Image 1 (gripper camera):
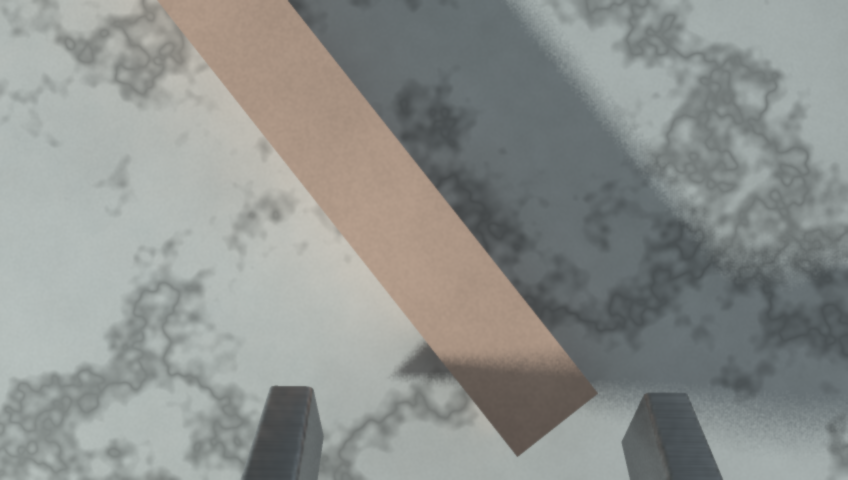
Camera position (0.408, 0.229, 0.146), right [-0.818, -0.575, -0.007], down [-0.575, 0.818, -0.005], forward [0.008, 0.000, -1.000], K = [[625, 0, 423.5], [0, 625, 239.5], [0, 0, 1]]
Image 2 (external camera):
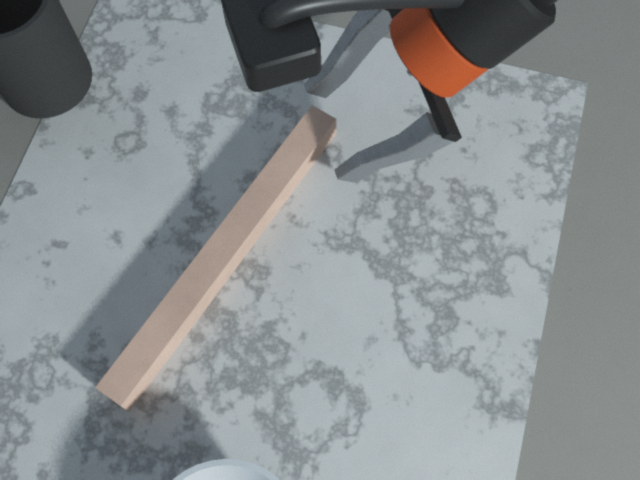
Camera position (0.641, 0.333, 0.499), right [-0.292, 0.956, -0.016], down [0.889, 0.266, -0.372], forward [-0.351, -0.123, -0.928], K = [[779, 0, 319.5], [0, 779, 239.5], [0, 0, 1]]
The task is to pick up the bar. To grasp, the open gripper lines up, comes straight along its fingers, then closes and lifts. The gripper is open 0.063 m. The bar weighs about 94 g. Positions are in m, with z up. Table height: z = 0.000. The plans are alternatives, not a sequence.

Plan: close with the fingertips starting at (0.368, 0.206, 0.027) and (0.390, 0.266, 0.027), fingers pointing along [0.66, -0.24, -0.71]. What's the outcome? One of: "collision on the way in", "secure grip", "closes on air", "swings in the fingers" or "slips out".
secure grip

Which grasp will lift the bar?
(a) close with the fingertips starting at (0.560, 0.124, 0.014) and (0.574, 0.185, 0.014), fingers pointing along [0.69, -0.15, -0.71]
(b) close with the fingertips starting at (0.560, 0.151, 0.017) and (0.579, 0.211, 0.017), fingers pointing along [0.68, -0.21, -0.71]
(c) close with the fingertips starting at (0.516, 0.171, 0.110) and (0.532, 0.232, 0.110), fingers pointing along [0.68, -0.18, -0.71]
(b)

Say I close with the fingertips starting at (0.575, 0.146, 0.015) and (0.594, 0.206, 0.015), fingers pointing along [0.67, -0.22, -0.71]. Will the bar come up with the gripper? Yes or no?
Yes
